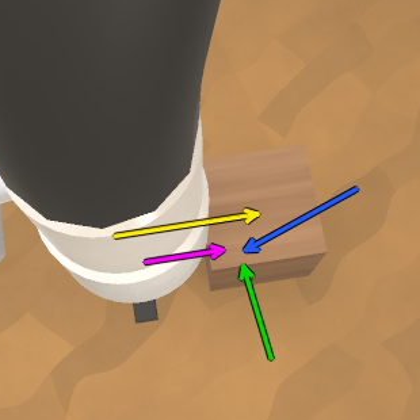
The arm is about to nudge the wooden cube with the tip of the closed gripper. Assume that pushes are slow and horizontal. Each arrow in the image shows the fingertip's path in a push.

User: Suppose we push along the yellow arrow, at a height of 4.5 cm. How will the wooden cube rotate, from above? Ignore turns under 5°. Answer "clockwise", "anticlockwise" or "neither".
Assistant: neither

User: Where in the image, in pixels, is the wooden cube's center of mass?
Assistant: [254, 221]

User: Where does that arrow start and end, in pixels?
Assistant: From [115, 236] to [257, 214]
